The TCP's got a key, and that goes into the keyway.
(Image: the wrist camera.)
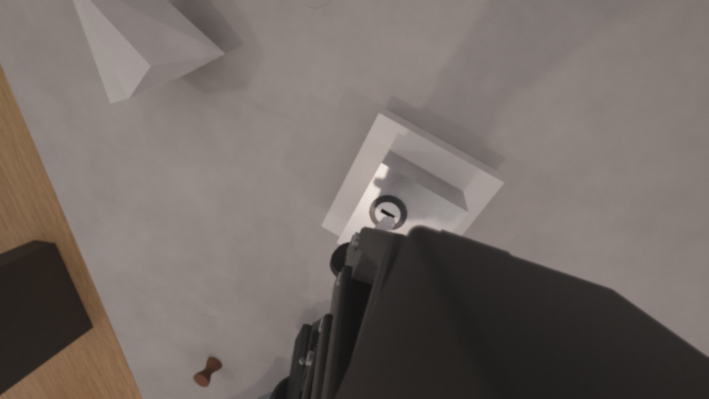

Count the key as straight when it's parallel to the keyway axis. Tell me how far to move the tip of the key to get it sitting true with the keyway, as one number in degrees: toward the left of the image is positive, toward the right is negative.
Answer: 13°

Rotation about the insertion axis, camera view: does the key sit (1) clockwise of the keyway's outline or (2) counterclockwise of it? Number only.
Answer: 2

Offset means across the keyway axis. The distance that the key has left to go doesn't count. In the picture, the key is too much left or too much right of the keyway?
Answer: Too much right

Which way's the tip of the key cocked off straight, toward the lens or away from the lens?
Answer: Toward

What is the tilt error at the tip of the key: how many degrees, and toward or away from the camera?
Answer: 9° toward the camera

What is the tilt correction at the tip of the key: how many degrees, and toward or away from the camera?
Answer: 9° away from the camera

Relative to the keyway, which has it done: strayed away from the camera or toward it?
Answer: toward
